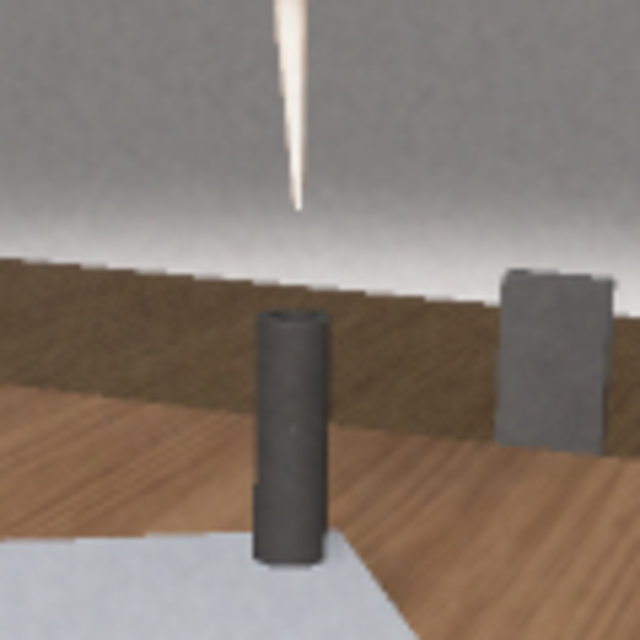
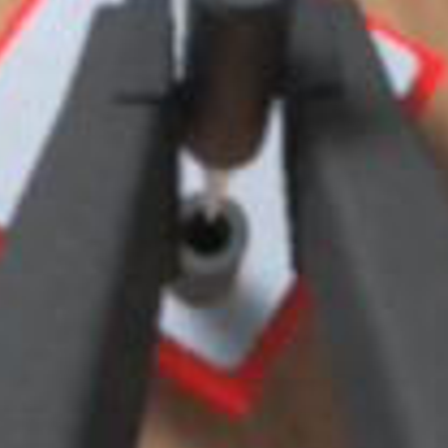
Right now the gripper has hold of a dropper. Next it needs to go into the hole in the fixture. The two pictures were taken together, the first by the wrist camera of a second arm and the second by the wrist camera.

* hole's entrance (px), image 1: (294, 315)
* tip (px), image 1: (298, 210)
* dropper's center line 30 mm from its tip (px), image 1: (292, 45)
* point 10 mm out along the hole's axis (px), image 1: (295, 261)
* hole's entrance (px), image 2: (207, 232)
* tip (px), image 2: (211, 215)
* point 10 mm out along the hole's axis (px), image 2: (209, 221)
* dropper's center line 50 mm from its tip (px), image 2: (226, 105)
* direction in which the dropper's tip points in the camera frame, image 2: [-0.05, 0.46, 0.89]
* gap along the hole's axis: 19.3 mm
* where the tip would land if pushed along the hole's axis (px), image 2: (207, 236)
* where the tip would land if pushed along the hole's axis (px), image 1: (296, 314)
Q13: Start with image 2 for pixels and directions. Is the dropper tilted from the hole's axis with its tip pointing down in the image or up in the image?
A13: down
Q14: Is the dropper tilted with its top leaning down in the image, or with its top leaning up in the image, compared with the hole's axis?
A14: up
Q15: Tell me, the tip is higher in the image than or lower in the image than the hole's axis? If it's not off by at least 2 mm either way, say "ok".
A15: ok
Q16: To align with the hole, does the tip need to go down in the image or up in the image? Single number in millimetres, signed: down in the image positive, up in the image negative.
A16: -0.7
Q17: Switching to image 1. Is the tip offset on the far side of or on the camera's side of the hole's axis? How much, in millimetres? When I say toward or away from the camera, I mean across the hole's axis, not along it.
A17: far side, 0.5 mm
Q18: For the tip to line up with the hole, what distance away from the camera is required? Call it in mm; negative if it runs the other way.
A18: -0.5
